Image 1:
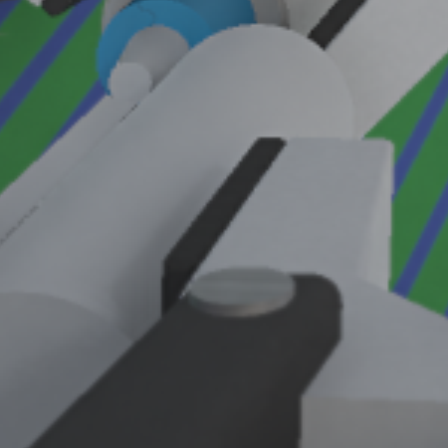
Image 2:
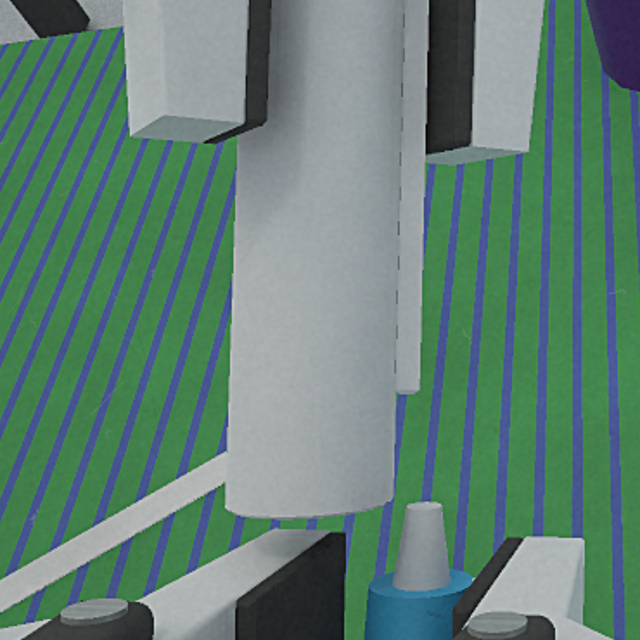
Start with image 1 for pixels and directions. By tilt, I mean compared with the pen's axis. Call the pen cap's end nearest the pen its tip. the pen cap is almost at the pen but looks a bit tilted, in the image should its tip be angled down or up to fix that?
its tip should be angled down.

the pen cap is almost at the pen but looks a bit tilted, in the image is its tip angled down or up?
its tip is angled up.

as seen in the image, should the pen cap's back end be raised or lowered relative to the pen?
it should be raised.

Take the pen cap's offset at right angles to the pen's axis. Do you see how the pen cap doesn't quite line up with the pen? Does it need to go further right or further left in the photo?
It needs to go further left.

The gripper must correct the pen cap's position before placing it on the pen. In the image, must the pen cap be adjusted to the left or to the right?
To the left

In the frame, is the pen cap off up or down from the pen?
down
